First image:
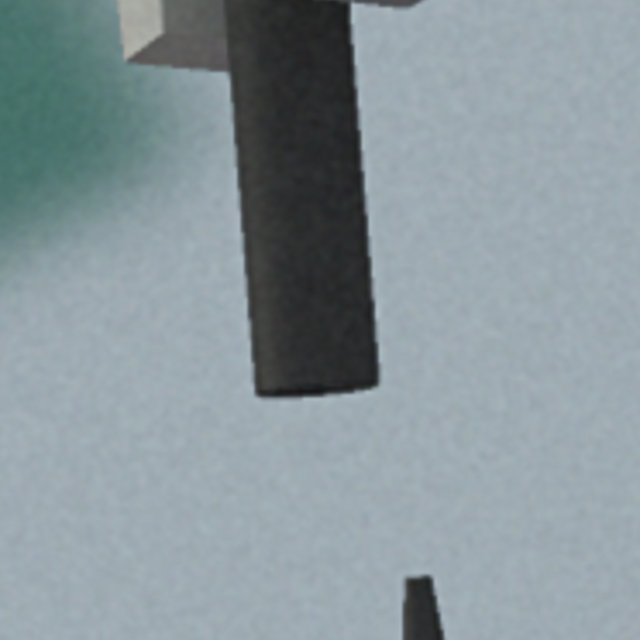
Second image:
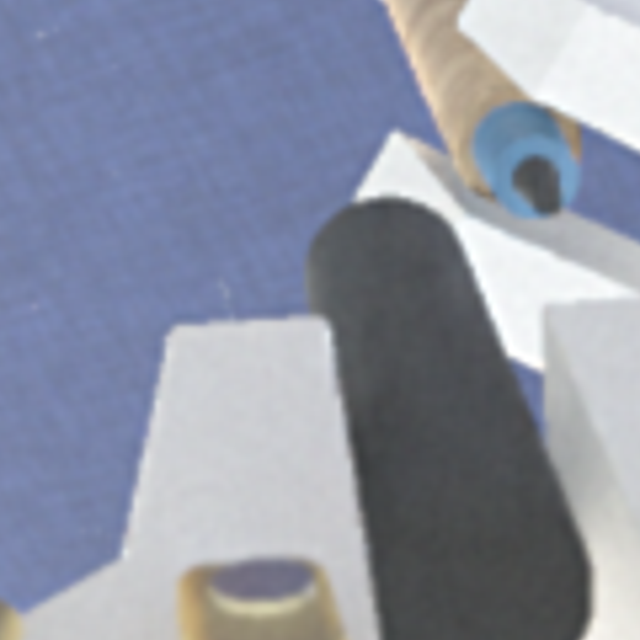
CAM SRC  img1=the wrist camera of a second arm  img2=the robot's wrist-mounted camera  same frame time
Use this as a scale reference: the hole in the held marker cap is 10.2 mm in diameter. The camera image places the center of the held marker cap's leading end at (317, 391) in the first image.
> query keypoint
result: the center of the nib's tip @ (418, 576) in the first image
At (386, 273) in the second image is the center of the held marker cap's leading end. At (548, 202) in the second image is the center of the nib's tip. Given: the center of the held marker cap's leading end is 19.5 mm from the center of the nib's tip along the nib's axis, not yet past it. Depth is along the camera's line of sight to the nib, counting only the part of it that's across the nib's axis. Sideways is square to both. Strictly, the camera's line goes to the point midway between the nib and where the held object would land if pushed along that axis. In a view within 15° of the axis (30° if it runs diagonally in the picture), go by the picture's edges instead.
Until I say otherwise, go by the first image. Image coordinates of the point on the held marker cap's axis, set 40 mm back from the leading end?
(287, 13)

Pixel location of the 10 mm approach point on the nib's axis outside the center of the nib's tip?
(408, 471)

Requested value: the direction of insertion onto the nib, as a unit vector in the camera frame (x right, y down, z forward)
[0.08, 1.00, -0.02]

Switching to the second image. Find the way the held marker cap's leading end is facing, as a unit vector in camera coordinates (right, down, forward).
[0.03, -0.21, 0.98]

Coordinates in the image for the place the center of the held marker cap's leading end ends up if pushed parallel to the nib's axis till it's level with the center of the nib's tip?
(367, 203)

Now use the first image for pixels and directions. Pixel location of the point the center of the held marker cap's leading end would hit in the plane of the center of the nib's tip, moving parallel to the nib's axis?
(333, 577)

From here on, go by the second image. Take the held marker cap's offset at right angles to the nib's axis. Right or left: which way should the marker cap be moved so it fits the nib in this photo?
right

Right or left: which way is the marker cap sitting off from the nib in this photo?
left
